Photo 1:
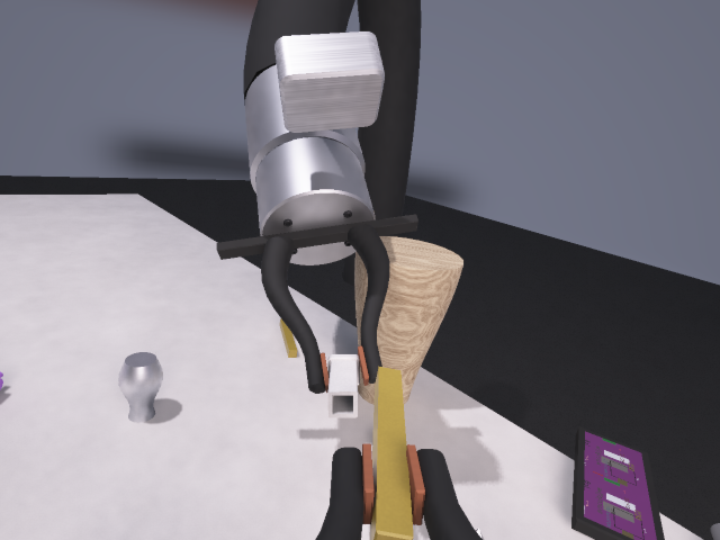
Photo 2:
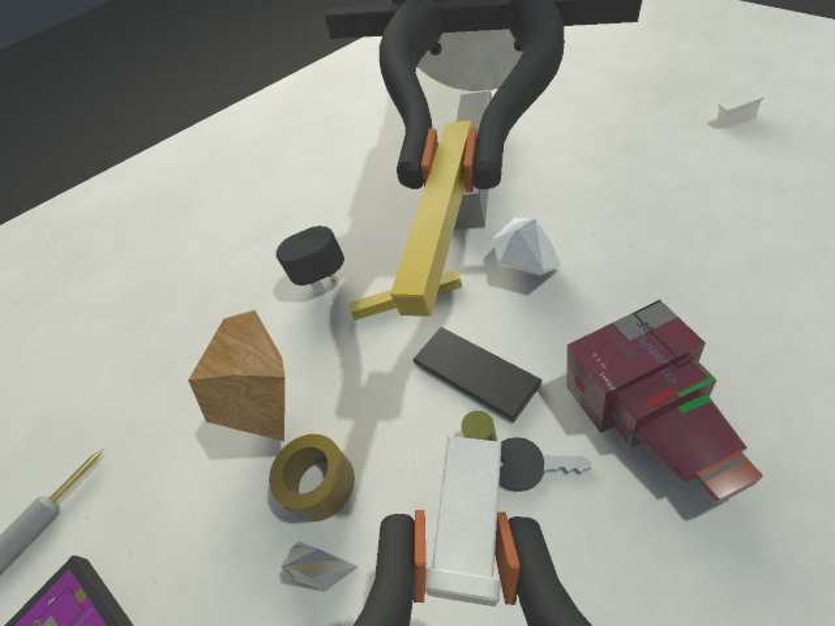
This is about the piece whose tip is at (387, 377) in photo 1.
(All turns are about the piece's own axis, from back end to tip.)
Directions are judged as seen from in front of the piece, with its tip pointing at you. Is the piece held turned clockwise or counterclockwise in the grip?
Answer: counterclockwise
